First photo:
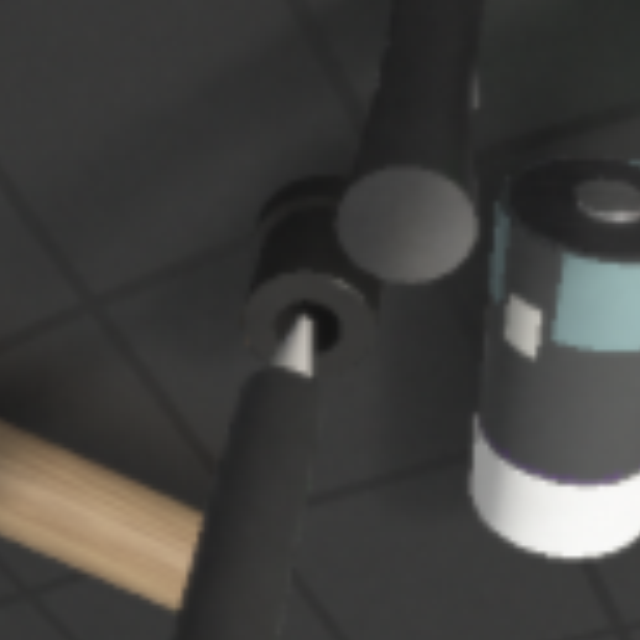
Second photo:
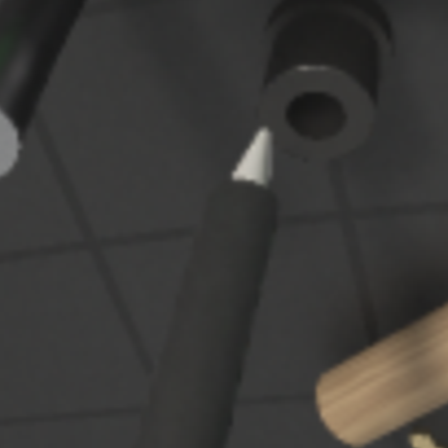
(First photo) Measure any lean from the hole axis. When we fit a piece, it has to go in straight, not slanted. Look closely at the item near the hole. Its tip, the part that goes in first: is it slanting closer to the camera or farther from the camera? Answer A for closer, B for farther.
B

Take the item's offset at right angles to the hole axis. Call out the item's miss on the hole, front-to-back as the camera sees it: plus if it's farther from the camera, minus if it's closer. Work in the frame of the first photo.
-8.0 mm

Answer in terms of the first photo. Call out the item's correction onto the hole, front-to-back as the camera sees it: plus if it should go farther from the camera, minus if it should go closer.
+8.0 mm
